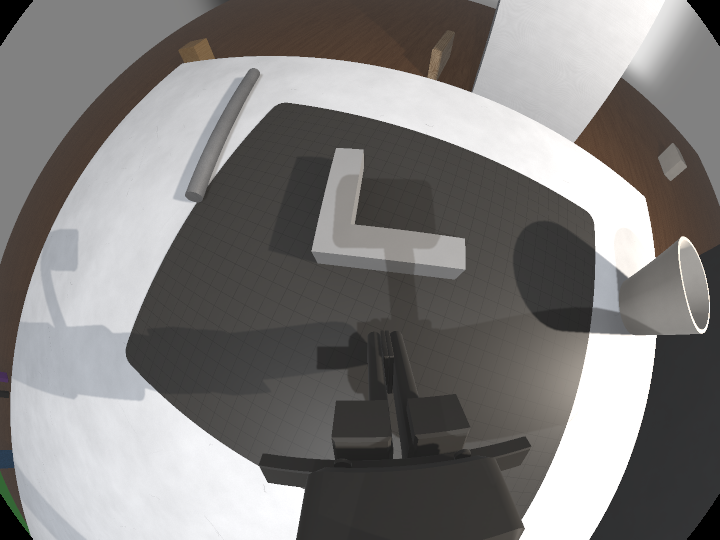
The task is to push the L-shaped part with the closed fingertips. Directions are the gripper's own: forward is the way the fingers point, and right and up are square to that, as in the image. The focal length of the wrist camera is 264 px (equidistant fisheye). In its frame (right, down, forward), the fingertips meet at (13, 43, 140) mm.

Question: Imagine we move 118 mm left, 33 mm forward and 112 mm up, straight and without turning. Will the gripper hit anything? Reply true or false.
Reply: false
